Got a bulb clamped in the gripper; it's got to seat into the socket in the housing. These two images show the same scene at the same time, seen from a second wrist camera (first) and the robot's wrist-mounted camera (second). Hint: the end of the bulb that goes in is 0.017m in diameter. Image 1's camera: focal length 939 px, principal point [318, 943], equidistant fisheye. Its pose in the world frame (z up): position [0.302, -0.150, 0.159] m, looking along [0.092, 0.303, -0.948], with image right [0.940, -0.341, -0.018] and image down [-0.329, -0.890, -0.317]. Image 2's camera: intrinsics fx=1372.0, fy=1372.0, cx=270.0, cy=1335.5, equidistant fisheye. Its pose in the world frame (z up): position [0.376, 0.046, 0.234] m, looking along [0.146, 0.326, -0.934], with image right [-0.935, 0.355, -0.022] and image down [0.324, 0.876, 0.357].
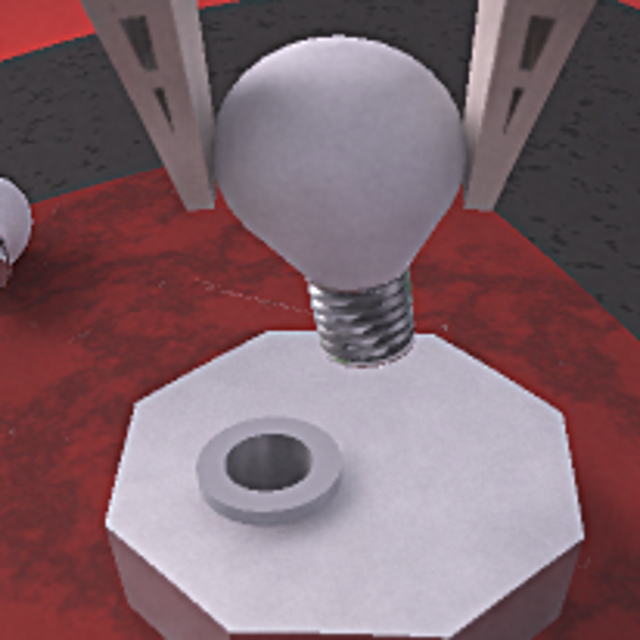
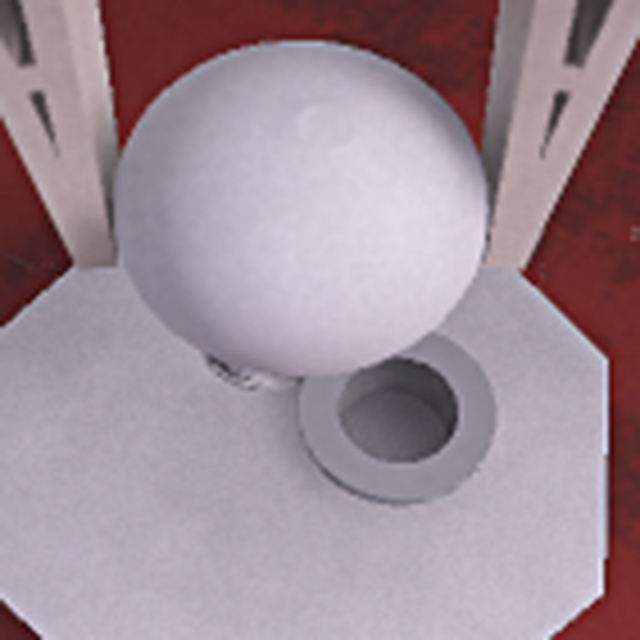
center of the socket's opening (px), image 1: [268, 461]
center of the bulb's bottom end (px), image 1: [367, 342]
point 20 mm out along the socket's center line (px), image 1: [262, 384]
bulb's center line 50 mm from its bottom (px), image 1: [328, 85]
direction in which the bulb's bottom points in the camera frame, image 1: [0.14, 0.31, 0.94]
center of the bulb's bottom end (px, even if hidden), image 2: [262, 334]
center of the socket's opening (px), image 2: [398, 409]
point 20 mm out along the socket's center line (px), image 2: [408, 367]
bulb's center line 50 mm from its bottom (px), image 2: [315, 159]
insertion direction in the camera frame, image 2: [0.02, -0.36, 0.93]
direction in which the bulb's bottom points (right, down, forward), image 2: [-0.10, -0.35, 0.93]
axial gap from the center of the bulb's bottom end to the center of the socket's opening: 30.1 mm
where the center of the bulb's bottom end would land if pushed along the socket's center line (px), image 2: [268, 403]
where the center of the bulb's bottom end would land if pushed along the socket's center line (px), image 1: [364, 463]
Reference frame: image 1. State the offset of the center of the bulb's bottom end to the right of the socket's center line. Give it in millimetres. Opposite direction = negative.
18.8
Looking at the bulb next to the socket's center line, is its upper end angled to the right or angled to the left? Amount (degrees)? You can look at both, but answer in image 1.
left, 7°
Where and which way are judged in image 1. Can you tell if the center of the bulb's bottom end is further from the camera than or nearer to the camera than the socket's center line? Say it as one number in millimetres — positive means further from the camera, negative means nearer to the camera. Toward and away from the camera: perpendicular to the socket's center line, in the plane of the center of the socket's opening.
-1.4
